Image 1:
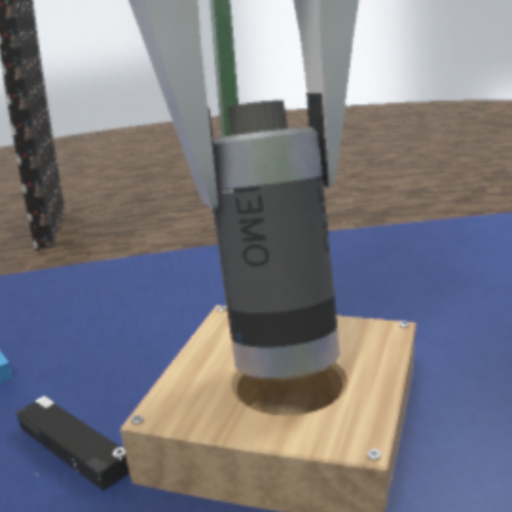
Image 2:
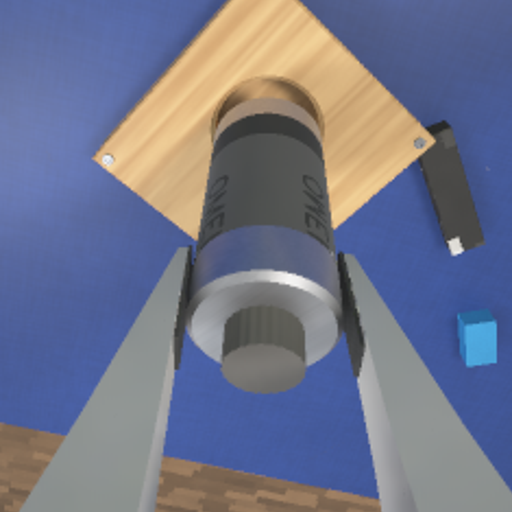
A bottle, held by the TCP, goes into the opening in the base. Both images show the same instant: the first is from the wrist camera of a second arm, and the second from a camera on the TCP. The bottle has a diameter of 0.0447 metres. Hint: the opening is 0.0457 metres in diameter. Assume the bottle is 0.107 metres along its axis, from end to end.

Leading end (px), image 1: (287, 362)
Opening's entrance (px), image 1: (289, 381)
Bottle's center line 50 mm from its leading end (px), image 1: (273, 245)
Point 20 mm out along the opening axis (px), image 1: (287, 340)
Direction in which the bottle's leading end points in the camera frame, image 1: [0.13, 0.96, 0.26]
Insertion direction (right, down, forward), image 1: [0.08, 0.88, 0.47]
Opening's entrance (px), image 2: (267, 131)
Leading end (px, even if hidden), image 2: (267, 142)
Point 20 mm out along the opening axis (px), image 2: (269, 148)
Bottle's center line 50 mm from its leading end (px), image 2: (266, 222)
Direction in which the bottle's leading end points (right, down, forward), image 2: [0.05, -0.60, 0.80]
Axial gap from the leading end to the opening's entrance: 8.6 mm
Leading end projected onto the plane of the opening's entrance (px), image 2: (266, 135)
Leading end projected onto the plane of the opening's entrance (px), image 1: (288, 379)

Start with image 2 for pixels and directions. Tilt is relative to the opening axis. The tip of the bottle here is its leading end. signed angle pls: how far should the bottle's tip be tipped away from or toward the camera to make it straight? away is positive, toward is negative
+12°

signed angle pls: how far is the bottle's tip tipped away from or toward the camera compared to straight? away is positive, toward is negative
-12°

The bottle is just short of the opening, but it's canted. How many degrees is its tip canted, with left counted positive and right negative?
-3°
